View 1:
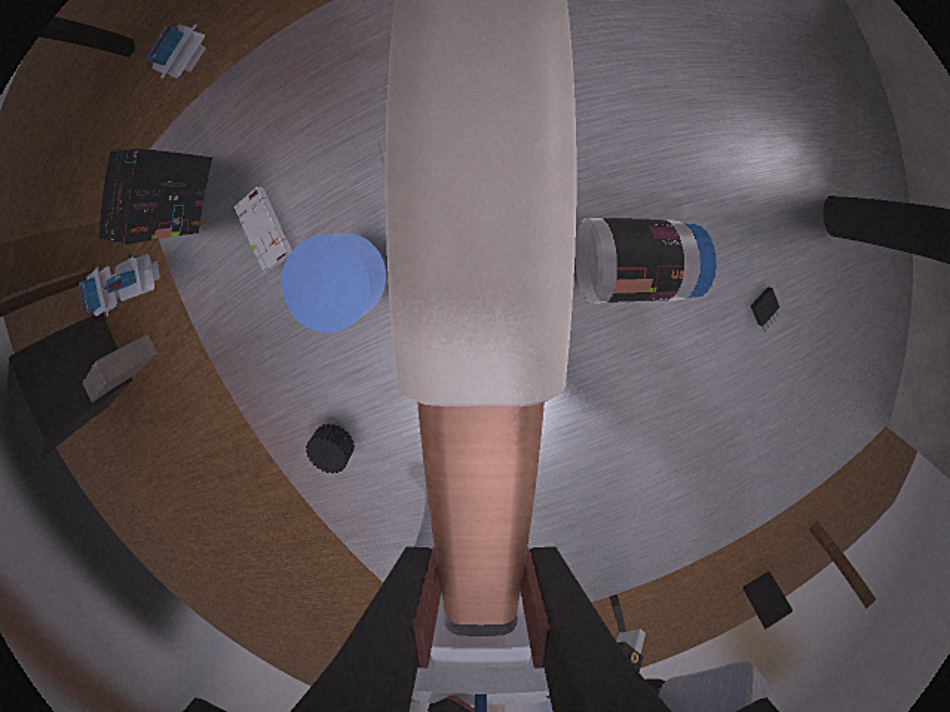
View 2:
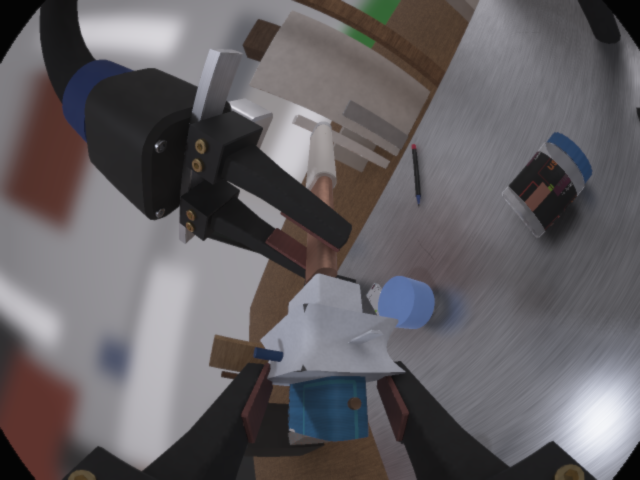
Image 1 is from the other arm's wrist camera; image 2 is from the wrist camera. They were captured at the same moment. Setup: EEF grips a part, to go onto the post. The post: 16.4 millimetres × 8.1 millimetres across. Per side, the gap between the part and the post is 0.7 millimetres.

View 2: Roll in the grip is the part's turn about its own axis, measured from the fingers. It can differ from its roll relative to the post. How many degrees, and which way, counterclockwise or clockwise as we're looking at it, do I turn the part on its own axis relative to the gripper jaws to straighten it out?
29 degrees counterclockwise

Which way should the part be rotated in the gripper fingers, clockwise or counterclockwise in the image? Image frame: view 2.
Counterclockwise
